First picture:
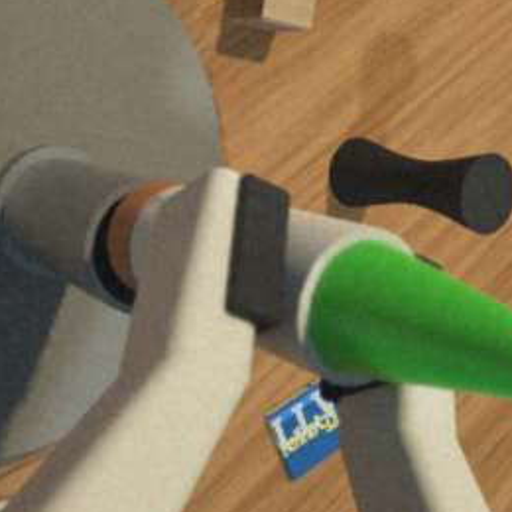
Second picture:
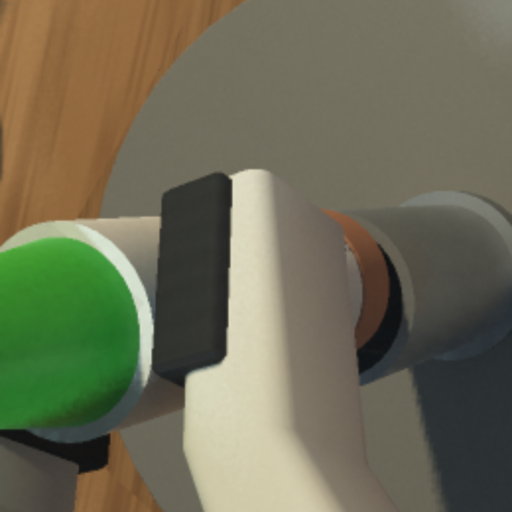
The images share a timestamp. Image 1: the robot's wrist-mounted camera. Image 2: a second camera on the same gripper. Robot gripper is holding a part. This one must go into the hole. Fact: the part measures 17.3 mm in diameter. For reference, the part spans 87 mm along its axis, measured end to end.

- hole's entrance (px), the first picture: [147, 248]
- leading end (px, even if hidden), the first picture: [156, 237]
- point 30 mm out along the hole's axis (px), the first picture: [254, 288]
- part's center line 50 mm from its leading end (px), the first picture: [372, 310]
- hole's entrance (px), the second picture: [329, 300]
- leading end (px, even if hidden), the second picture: [322, 283]
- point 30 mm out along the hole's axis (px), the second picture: [194, 330]
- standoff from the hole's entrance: 1 mm
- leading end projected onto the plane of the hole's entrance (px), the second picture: [326, 283]
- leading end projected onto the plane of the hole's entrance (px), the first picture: [153, 235]
